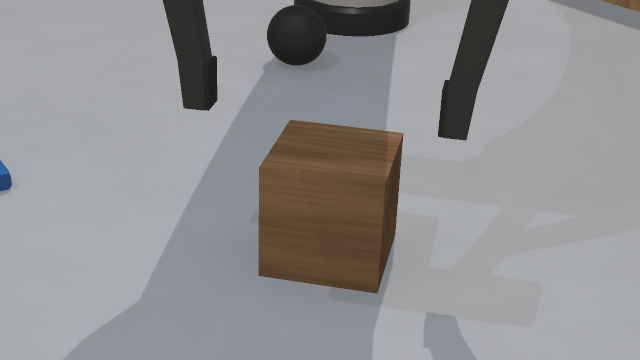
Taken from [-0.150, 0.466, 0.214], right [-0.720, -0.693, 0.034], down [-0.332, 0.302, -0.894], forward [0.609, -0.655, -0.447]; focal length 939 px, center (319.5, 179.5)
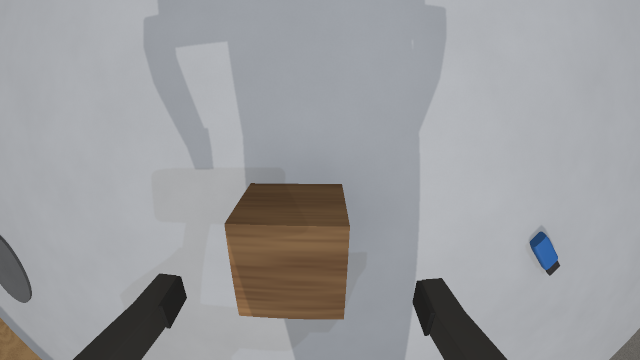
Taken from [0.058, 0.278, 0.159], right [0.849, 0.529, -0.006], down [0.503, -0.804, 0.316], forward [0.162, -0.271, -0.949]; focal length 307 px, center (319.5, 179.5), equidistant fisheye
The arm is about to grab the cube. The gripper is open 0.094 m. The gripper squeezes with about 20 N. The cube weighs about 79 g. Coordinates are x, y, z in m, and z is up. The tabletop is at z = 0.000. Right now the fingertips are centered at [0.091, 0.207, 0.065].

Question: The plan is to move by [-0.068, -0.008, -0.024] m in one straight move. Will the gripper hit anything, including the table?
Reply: Yes.

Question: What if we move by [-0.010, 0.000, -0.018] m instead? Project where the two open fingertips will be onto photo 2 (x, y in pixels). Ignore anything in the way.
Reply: [180, 253] and [387, 258]

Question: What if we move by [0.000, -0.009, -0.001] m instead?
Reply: [179, 298] and [399, 305]

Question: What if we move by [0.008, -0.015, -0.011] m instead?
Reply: [198, 300] and [399, 304]

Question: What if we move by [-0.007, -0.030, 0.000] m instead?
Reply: [155, 317] and [357, 331]

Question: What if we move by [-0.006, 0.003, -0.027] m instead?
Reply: [196, 243] and [394, 245]

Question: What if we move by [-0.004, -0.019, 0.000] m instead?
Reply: [164, 307] and [377, 318]

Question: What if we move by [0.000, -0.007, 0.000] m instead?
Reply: [179, 296] and [403, 303]

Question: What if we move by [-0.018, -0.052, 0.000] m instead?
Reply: [128, 328] and [307, 350]
